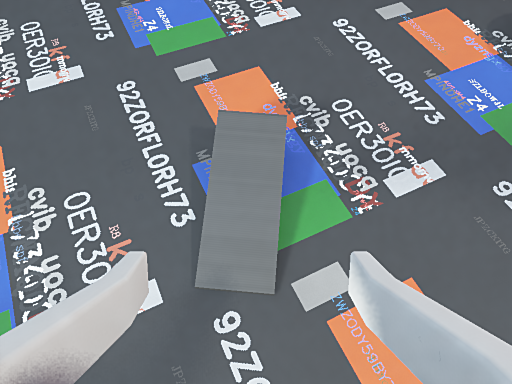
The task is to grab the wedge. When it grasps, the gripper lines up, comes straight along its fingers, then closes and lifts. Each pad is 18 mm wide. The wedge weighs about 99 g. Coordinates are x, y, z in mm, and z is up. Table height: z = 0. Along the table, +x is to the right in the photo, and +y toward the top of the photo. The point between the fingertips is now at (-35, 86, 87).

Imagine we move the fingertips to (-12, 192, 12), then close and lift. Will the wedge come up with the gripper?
No.

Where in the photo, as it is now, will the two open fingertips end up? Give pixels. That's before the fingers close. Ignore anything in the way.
(227, 166) and (338, 167)

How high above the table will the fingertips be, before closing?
12 mm

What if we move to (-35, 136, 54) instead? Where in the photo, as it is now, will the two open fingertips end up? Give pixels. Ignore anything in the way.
(176, 205) and (323, 206)

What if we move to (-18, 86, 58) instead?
(199, 295) and (372, 295)

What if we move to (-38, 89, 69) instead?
(152, 279) and (333, 279)

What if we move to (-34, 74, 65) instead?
(158, 317) and (344, 317)

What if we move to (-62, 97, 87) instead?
(86, 247) and (281, 247)

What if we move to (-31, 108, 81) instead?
(168, 228) and (349, 228)

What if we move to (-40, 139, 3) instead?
(182, 239) and (302, 239)
